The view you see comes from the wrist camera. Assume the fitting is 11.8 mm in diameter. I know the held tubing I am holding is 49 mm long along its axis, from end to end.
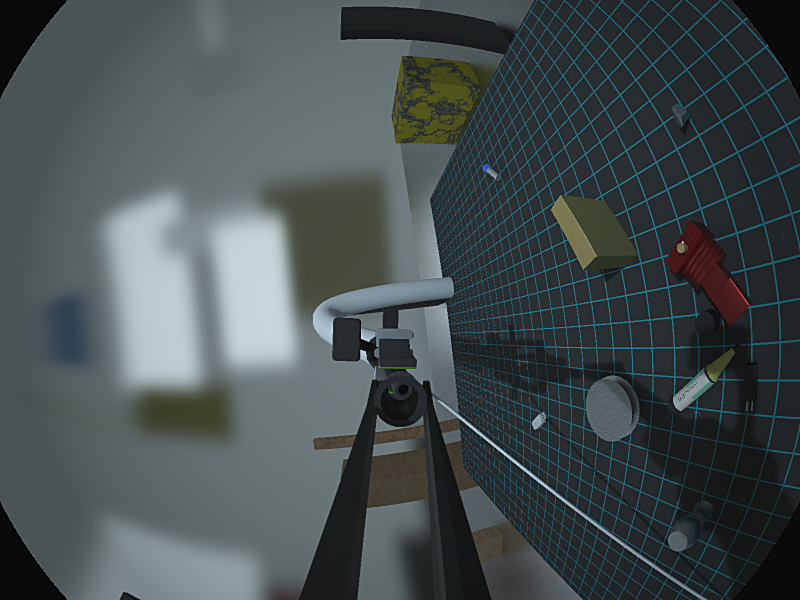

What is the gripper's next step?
Swing the held tubing's rear end 5 deg right and 6 deg down in the image, pivoting on its leading end. Move the held tubing 2.6 mm right and 3.6 mm down in the image. Then guide it straight on.
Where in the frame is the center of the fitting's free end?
(403, 389)
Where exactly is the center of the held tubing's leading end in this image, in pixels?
(400, 387)
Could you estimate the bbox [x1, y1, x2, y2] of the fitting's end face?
[395, 381, 412, 398]
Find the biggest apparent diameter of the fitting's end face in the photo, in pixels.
17 px
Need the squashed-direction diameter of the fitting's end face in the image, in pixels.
17 px
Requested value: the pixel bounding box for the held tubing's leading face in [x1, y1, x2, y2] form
[383, 370, 417, 404]
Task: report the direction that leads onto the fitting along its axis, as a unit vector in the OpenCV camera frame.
[-0.08, 0.11, 0.99]
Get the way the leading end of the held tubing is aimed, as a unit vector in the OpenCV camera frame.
[0.00, 0.22, 0.97]
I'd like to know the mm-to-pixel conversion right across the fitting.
1.9
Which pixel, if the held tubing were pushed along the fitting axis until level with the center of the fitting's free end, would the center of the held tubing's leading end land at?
(398, 383)
